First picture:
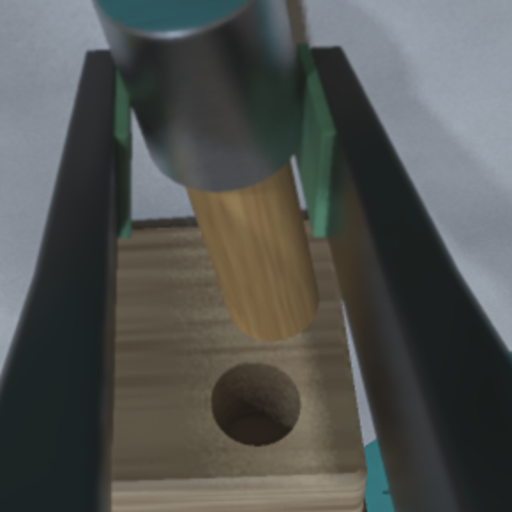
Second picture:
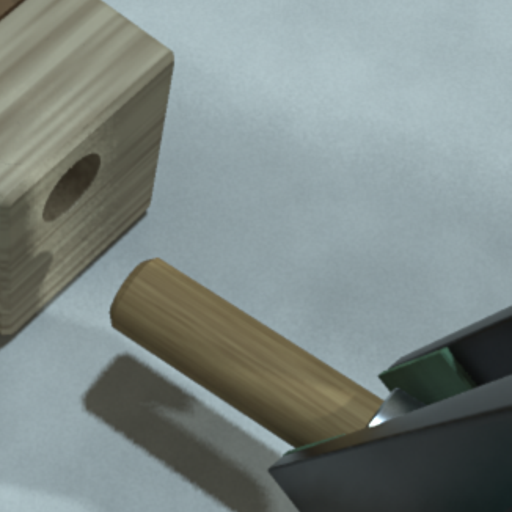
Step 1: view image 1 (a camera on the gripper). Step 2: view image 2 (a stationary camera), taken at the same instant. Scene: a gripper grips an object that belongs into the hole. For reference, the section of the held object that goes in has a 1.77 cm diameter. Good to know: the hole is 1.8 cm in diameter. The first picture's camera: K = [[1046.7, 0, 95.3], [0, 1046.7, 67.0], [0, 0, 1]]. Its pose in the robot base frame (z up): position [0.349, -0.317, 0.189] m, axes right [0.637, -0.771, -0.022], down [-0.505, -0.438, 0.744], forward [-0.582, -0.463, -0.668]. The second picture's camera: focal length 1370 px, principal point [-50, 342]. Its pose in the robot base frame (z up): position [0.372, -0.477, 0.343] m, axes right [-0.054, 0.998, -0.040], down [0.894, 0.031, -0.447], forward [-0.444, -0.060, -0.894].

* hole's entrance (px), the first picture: [255, 402]
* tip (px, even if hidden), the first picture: [273, 303]
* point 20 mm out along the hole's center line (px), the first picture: [251, 356]
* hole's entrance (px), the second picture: [71, 188]
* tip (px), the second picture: [128, 288]
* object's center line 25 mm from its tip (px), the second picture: [227, 352]
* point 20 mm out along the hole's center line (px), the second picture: [143, 244]
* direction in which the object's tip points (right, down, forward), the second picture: [-0.78, -0.54, 0.31]
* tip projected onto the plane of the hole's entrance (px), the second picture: [54, 228]
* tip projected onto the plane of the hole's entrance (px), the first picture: [276, 355]
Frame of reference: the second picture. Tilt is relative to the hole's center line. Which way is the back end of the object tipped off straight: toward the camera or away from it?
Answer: The back end is tipped away from the camera.
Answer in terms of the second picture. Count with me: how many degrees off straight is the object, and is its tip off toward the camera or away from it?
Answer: 3 degrees, toward the camera.
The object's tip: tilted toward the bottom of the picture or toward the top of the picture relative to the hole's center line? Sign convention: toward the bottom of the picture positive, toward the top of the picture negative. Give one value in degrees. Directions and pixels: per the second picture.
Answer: +6
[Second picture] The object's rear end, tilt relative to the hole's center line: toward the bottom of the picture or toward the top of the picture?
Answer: up
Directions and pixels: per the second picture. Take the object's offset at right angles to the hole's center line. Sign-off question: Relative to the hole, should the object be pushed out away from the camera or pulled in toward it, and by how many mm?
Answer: In toward the camera, 6.8 mm
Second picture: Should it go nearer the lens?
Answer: Yes
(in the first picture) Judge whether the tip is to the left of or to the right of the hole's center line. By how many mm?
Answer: 4.8 mm right
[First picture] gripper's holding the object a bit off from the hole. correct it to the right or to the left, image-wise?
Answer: to the left
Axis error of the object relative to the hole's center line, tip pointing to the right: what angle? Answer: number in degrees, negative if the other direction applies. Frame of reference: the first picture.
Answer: +6
